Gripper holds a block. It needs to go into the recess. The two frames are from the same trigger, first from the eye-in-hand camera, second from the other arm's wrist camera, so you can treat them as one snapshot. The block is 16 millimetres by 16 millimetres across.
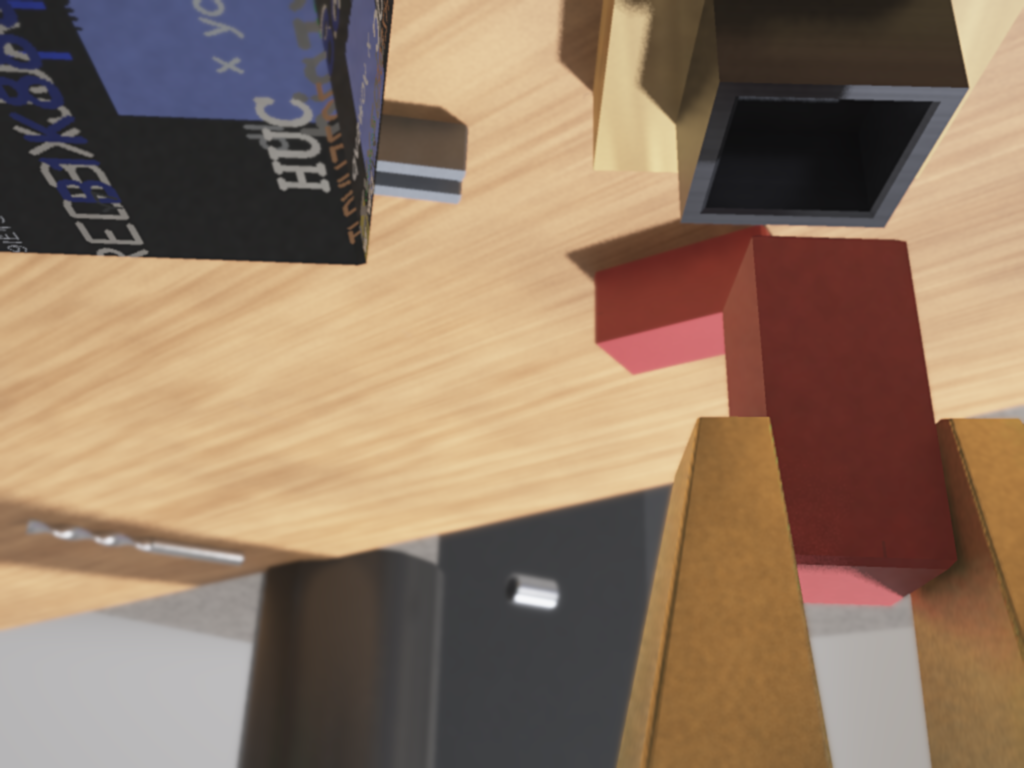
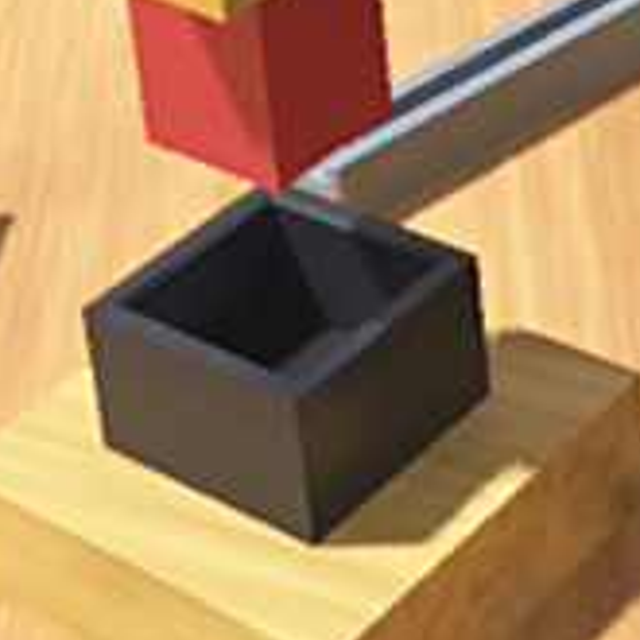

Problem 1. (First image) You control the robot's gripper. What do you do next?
It's lined up and straight, so slide it straight in.
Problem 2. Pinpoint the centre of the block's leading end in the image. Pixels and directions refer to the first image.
(807, 273)
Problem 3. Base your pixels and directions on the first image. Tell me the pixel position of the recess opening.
(810, 162)
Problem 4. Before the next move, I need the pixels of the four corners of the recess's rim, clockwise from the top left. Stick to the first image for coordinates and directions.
(739, 99), (934, 104), (870, 215), (705, 211)
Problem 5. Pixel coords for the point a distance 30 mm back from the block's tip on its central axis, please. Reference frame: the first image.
(835, 535)
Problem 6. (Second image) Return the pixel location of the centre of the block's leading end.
(271, 133)
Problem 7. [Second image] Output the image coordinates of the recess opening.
(280, 281)
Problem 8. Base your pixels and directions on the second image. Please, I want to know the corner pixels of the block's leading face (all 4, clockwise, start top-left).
(158, 147), (264, 77), (383, 119), (278, 193)
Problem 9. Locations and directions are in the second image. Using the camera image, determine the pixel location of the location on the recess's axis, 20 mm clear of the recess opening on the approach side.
(256, 93)
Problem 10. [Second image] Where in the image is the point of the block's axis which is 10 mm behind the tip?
(259, 36)
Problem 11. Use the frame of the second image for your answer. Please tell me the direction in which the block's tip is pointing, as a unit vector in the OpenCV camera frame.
[0.09, 0.92, 0.38]
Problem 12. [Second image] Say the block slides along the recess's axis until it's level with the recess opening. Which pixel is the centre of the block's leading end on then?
(288, 271)
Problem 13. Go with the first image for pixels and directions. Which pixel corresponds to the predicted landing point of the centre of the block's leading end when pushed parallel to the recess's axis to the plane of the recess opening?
(795, 164)
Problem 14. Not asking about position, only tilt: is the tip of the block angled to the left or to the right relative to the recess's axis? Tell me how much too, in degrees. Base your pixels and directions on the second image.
0°
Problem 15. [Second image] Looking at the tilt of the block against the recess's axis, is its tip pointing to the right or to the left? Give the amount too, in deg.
0°
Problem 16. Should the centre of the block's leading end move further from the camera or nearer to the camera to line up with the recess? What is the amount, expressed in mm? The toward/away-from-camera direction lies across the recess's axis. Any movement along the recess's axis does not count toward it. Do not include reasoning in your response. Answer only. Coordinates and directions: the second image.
Nearer, 1 mm
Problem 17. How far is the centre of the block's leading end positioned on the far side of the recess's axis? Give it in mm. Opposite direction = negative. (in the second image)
1
